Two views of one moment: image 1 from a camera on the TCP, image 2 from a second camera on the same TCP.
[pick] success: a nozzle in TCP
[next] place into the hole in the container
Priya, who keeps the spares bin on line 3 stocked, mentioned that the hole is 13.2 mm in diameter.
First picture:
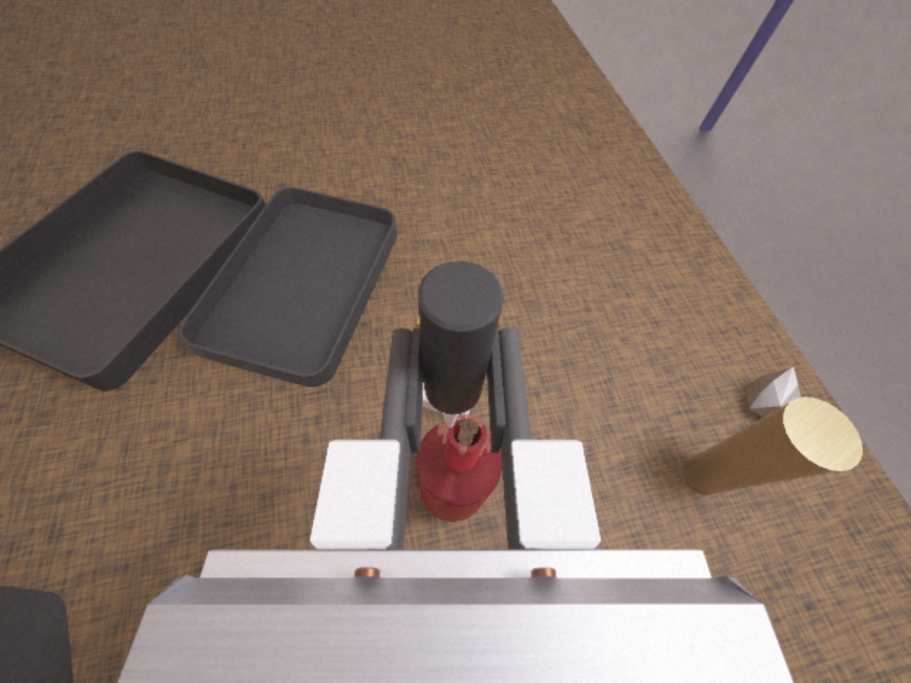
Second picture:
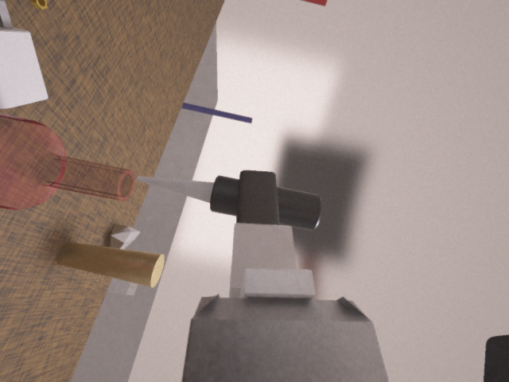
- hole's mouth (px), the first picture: [467, 432]
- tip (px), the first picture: [449, 425]
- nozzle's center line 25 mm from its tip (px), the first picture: [451, 404]
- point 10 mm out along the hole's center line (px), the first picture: [469, 425]
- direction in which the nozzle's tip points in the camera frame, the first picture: [-0.04, 0.49, 0.87]
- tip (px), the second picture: [137, 178]
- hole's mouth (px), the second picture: [126, 185]
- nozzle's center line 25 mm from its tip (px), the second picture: [184, 187]
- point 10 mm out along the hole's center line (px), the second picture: [144, 189]
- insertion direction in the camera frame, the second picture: [-0.98, -0.20, -0.05]
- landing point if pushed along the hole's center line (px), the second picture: [122, 175]
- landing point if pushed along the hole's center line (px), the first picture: [449, 430]
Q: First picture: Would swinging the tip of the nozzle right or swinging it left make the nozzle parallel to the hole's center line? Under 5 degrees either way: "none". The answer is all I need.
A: none
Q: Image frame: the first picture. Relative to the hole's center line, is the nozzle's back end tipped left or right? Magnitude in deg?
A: 1 degree left
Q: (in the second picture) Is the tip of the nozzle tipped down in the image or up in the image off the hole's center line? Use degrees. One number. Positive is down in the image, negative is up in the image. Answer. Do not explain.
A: 1
